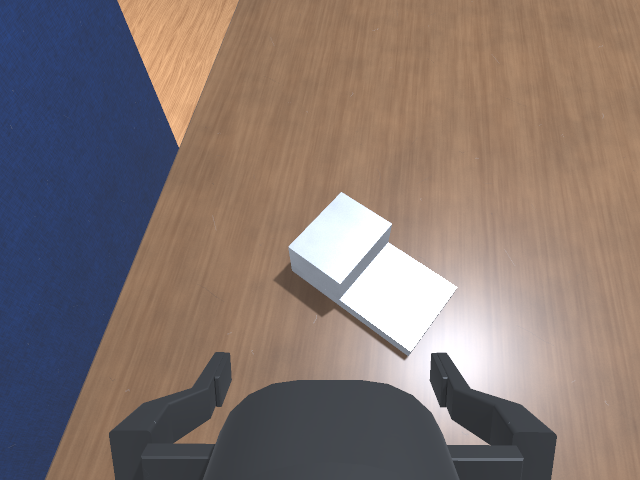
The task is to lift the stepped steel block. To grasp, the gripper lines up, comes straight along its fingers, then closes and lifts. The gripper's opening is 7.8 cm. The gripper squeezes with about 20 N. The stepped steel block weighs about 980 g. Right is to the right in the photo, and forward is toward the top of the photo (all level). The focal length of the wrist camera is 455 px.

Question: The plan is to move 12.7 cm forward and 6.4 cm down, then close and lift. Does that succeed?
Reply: No.
